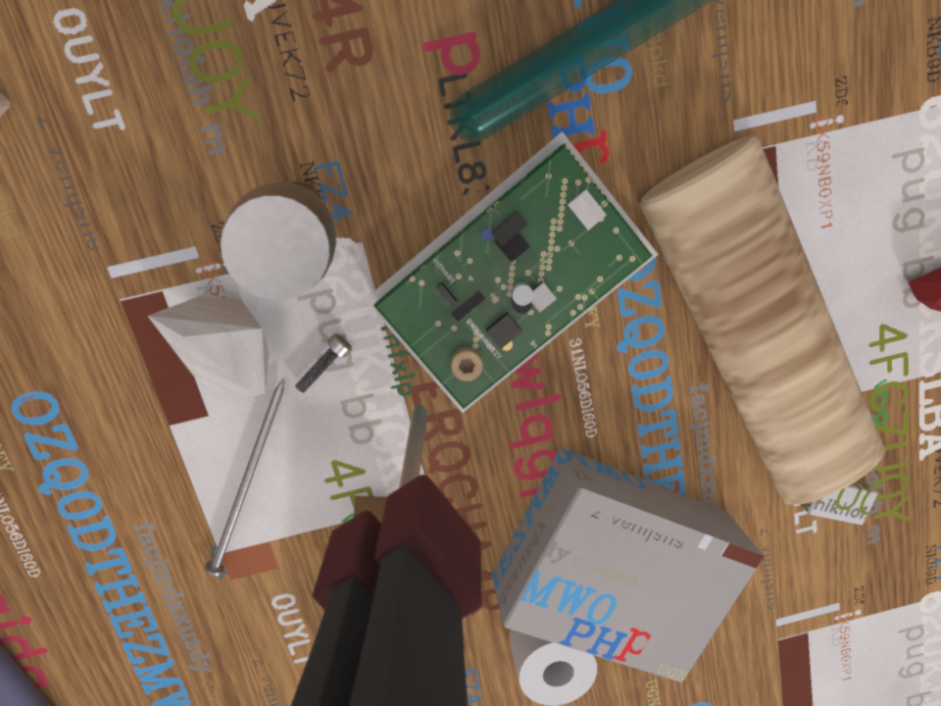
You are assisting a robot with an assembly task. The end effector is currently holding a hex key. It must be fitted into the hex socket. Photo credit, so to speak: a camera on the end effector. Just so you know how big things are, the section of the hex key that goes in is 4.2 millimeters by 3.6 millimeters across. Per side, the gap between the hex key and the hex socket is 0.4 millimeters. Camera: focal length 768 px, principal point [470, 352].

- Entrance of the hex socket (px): [466, 366]
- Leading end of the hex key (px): [420, 411]
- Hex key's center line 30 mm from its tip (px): [411, 465]
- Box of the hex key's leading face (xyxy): [412, 405, 427, 418]
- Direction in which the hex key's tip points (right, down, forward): [0.00, -0.34, 0.94]
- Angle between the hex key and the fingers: 0 deg
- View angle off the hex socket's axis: 13 deg
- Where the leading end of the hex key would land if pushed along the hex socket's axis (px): [425, 385]
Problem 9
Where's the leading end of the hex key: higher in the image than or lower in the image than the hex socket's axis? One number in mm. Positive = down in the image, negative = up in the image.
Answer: +5.9
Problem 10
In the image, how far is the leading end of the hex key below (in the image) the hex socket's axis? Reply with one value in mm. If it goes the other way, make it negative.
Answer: +5.9
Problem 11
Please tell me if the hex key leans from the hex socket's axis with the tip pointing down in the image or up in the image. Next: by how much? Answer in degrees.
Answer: Up, 8 deg
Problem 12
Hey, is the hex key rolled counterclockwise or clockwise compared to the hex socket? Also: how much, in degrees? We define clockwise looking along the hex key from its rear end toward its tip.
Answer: Clockwise, 5 deg
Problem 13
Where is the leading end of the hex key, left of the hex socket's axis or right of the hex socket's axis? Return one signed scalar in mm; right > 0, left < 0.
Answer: -12.2
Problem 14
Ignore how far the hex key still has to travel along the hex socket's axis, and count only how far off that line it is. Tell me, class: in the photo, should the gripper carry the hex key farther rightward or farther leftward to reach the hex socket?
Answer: It should carry it farther rightward.
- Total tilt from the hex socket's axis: 8 deg
